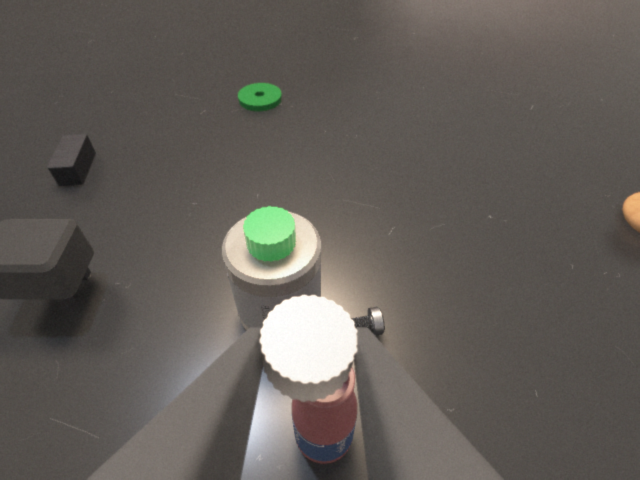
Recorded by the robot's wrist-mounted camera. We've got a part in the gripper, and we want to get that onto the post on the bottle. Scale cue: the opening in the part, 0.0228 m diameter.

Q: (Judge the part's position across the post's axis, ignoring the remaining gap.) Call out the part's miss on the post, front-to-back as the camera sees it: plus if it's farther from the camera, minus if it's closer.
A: -2.0 mm
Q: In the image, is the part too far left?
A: Yes
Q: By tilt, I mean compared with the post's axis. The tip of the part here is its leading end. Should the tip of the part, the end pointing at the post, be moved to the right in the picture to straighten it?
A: Yes
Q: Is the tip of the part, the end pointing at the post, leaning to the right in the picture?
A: No
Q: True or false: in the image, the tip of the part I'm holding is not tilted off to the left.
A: False
